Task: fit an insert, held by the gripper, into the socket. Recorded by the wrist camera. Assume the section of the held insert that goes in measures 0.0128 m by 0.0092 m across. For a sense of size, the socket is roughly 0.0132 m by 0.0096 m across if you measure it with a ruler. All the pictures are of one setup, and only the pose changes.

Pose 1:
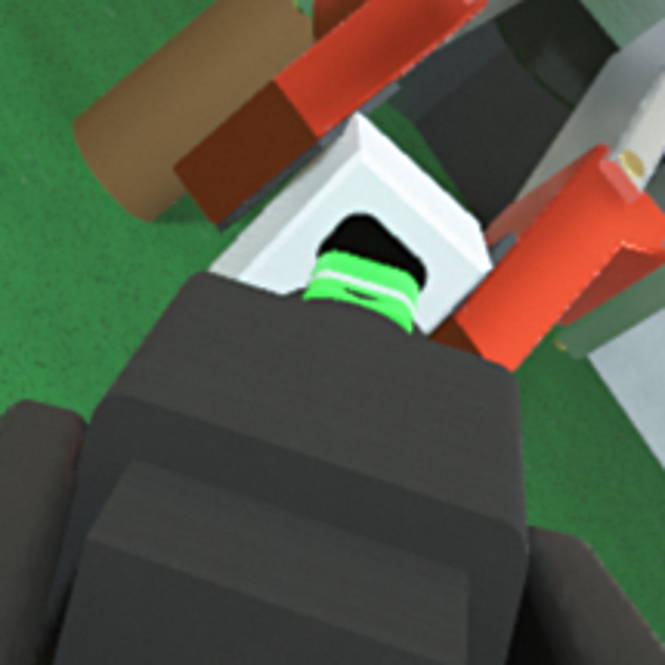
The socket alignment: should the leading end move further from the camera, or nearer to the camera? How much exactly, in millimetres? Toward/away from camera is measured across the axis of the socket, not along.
nearer, 1 mm
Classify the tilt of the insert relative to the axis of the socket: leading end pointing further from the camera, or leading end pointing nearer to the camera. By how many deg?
further, 7°
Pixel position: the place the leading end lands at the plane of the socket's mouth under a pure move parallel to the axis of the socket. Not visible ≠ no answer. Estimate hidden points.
[360, 278]

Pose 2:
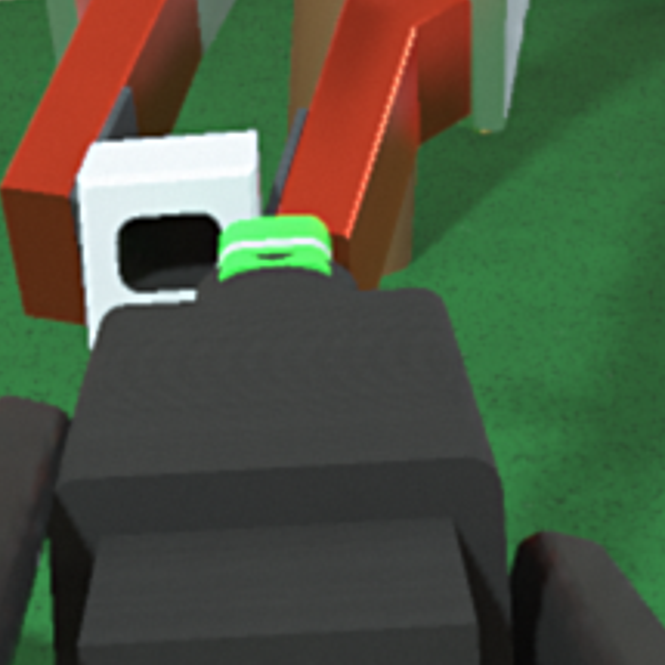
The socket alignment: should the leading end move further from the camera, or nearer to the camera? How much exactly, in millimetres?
further, 2 mm
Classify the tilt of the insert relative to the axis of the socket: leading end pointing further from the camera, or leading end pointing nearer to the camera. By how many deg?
0°
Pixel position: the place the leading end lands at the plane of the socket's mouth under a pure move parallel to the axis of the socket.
[275, 242]
